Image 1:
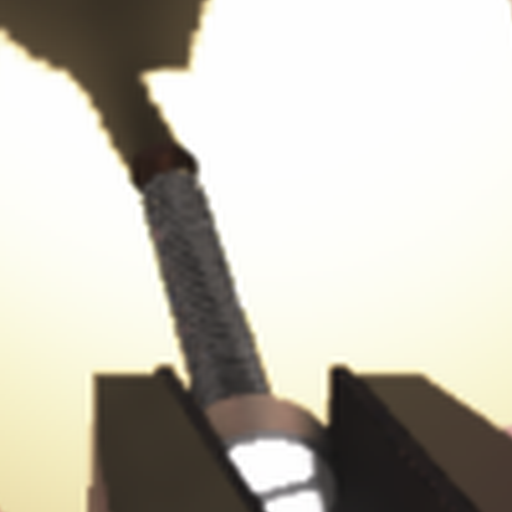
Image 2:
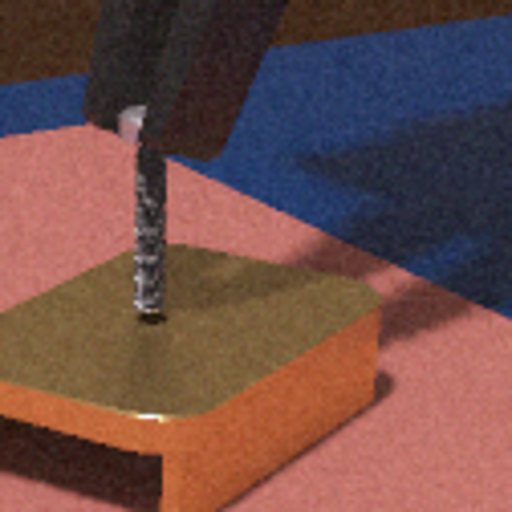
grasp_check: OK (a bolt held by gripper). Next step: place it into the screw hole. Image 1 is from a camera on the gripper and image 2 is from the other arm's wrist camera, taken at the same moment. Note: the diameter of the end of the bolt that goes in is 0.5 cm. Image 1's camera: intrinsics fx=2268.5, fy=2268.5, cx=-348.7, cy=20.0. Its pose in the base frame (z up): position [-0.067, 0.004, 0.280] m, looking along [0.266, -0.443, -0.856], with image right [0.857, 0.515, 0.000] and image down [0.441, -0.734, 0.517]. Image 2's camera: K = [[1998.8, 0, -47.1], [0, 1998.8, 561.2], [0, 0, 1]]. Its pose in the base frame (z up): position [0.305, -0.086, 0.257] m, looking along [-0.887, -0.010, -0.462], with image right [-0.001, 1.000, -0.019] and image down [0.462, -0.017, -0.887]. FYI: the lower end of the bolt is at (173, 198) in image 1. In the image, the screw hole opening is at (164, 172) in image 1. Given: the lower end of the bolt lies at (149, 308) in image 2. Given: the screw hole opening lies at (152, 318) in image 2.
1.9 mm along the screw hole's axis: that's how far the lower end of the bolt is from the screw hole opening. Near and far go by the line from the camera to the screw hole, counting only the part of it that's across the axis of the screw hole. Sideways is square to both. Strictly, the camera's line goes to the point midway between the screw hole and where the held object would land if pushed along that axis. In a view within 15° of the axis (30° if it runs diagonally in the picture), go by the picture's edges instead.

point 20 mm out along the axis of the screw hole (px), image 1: (224, 351)
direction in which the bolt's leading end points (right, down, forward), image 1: [0.02, -0.52, 0.86]
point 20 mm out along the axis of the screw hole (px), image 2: (155, 193)
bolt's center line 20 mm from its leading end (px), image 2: (150, 181)
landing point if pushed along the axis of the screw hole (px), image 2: (148, 320)
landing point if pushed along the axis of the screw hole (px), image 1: (167, 182)

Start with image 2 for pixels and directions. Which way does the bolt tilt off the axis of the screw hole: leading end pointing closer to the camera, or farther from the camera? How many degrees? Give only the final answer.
closer, 1 degree

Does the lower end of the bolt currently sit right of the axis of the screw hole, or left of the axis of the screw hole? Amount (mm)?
left, 1 mm

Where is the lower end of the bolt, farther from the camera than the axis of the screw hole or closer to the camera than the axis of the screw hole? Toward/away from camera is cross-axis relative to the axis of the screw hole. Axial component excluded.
closer

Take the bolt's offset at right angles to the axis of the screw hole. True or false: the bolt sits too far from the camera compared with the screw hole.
False
